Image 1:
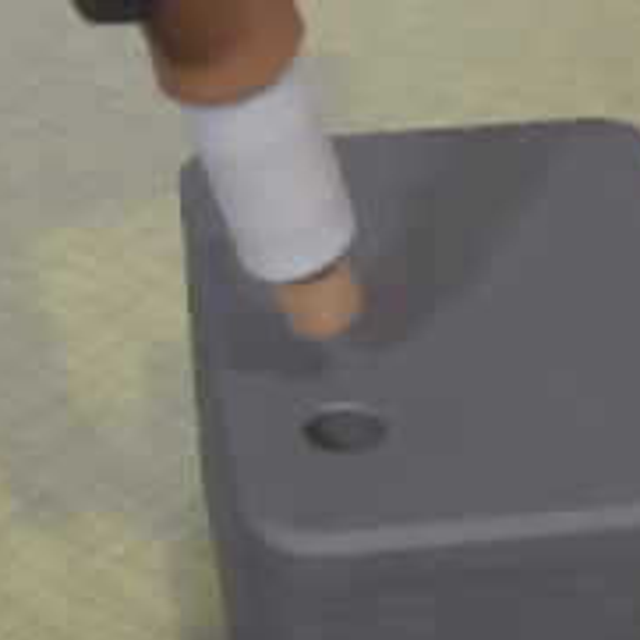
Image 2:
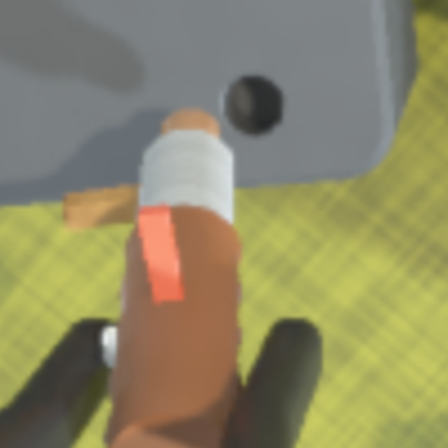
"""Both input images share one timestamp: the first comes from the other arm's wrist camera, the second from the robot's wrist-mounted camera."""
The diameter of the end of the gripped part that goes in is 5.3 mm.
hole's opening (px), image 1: [344, 427]
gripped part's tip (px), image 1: [324, 312]
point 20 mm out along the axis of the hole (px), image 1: [346, 137]
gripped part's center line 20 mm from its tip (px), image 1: [226, 42]
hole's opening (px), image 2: [252, 105]
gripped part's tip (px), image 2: [190, 132]
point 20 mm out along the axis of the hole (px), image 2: [211, 157]
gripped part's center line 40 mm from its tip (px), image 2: [174, 419]
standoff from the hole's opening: 0.62 cm
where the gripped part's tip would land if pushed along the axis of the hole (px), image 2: [203, 117]
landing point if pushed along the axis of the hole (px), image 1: [324, 392]
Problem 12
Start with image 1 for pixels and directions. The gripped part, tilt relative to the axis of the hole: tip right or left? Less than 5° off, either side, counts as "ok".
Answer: right
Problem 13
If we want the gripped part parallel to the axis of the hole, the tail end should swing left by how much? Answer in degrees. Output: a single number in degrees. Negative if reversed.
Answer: -17
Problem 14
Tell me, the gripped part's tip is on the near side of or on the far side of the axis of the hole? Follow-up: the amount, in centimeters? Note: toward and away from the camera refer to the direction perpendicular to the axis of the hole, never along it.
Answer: far side, 0.46 cm
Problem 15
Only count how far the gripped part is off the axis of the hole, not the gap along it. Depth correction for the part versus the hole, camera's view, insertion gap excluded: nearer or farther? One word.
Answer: nearer
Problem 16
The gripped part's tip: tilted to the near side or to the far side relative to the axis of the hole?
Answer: far side
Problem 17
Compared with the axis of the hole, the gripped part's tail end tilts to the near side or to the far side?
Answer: near side
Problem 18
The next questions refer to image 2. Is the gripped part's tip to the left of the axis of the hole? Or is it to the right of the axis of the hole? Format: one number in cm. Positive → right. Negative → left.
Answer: -0.47
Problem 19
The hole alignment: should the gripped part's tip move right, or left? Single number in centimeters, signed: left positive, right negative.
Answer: -0.47
